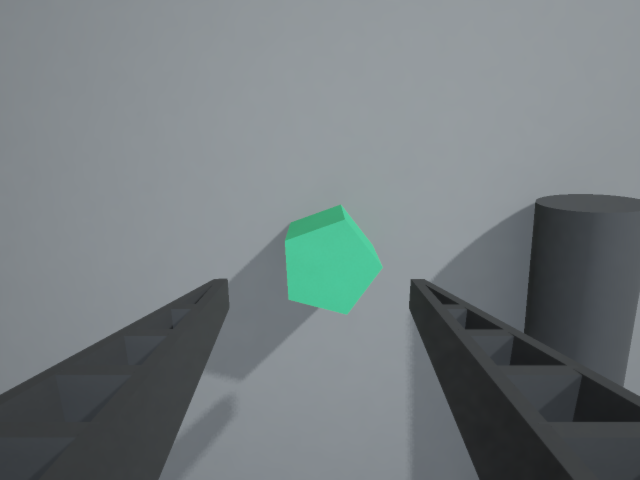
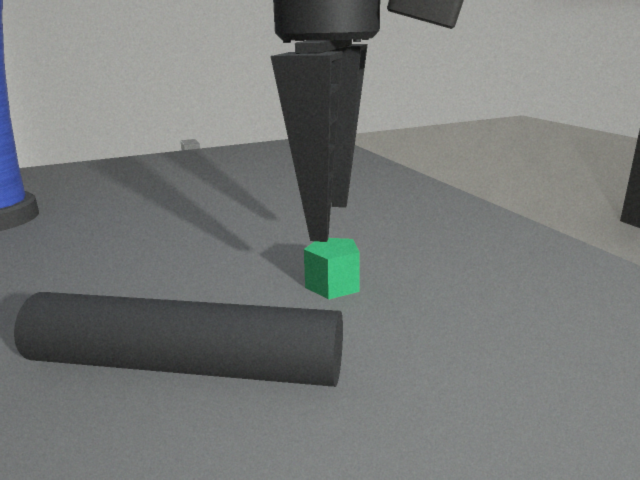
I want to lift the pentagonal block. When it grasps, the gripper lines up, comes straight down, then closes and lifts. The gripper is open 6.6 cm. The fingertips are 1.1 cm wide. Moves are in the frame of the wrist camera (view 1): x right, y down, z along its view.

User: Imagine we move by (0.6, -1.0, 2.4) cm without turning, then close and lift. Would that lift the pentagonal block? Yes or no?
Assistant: Yes

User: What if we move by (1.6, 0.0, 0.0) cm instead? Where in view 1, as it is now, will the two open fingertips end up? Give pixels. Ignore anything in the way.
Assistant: (272, 293) and (453, 293)

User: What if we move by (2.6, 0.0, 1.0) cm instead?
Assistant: (301, 289) and (470, 289)

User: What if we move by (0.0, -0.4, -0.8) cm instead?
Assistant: (222, 285) and (414, 285)

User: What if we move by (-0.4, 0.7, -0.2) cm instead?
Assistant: (216, 312) and (400, 312)

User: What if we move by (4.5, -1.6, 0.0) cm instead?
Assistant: (351, 250) and (532, 250)

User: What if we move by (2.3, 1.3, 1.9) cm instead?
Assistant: (295, 318) and (456, 318)
